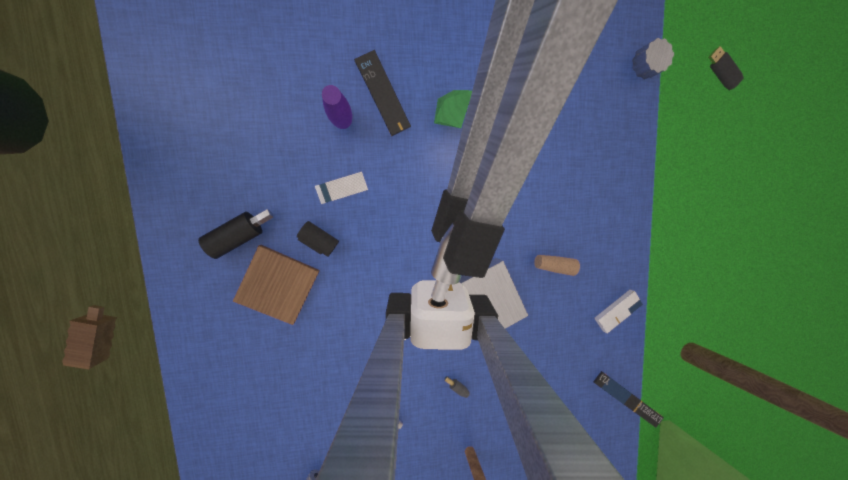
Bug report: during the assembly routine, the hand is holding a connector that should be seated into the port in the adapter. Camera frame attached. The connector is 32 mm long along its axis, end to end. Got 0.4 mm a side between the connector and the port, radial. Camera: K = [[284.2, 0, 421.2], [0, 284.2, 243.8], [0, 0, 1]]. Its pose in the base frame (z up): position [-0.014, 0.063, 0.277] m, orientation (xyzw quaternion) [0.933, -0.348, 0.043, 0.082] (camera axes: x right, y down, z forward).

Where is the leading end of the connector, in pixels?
(437, 298)

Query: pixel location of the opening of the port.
(438, 302)

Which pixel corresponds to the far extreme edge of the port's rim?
(438, 298)

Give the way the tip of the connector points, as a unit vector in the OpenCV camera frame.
[-0.26, 0.87, 0.42]

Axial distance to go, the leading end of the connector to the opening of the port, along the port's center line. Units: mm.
2 mm

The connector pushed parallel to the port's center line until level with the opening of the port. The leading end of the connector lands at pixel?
(436, 303)

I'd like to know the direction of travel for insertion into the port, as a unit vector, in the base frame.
[-0.63, -0.74, -0.25]

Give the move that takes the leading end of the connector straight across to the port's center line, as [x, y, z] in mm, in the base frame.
[0.6, -0.3, -0.5]

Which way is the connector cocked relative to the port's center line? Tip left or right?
Left

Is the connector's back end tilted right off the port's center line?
Yes
